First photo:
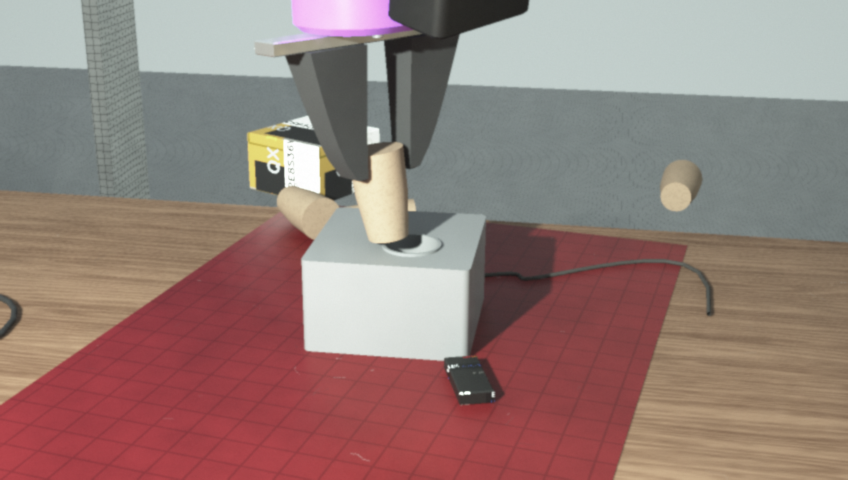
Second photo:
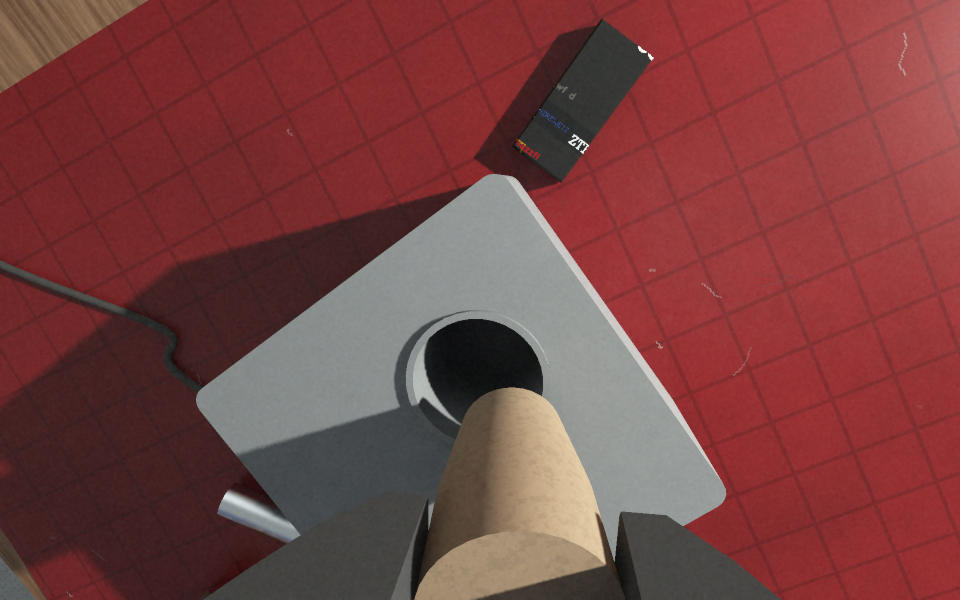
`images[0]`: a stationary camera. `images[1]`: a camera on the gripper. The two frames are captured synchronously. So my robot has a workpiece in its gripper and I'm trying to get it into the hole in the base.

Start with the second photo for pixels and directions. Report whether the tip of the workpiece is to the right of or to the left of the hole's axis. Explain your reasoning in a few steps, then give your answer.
Tip at (511, 432), hole at (477, 382)
Gap along the axis ≈ 3.2 mm
Pushed straight in, it lands at (512, 426)
Its miss has a component of 42.9 px to the right
Scale that way ≈ 5.03 px/mm
Offset = 42.9 / 5.03 = 8.5 mm
Answer: right
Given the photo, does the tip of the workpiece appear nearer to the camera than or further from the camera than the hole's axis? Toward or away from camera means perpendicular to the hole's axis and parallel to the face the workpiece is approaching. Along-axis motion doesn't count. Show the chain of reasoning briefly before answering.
The second photo: tip at (511, 432), hole at (477, 382)
The first photo: tip at (388, 236), hole at (411, 243)
Let g be the gap along the axis, d the offset away from the second photo's camera, and s the offset to the right in the second photo
s ≈ 8.5 mm
In the second photo it looks 7.2 mm out along the axis: 0.34 g + 0.93 d - 0.1 s = 7.2
In the first photo it looks 3.5 mm out along the axis: 0.94 g + 0.29 d - 0.19 s = 3.5
Solving: g = 3.1 mm, d = 7.5 mm
Answer: further
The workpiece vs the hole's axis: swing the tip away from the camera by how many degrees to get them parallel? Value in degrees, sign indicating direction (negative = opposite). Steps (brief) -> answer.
Tip at (511, 432)
30 mm back along its center line: (516, 541)
If it were straight, that would be at (501, 517)
The difference has a component of 21.4 px further from the camera
At about 6.13 px/mm, that's 21.4 / 6.13 = 3.5 mm
Its rear end leans asin(3.5 / 30) = 7° that way, so its tip points nearer to the camera
Answer: 7
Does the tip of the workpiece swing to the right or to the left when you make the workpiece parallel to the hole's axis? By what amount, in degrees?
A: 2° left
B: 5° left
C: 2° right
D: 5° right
D
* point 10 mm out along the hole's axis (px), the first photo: (411, 224)
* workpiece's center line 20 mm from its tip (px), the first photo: (382, 197)
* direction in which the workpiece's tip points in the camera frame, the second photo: [0.03, -0.32, 0.95]
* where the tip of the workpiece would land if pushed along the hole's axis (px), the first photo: (388, 242)
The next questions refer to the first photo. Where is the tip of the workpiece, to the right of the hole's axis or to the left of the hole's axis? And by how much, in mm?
left, 11.2 mm
